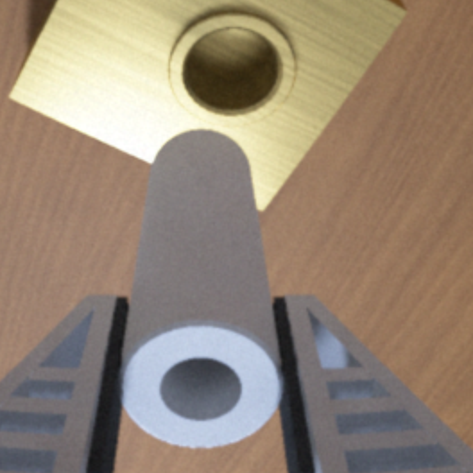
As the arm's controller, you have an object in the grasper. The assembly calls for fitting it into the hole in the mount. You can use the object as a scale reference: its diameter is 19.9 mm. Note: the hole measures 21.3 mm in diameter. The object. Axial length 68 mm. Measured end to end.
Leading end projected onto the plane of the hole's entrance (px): [199, 93]
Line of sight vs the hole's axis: 29°
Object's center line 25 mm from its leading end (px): [200, 232]
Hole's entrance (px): [232, 72]
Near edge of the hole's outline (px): [230, 30]
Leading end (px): [200, 176]
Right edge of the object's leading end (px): [251, 173]
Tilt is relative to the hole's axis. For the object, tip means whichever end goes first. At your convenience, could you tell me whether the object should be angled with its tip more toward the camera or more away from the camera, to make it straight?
Toward
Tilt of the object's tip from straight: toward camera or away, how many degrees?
Away, 13°
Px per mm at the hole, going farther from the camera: 3.9
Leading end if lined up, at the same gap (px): [240, 153]
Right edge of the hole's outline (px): [279, 70]
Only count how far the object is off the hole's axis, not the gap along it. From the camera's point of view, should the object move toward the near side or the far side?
Toward the near side.
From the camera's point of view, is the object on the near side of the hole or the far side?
The far side.
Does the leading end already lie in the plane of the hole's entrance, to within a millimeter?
No
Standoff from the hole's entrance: 3.25 cm
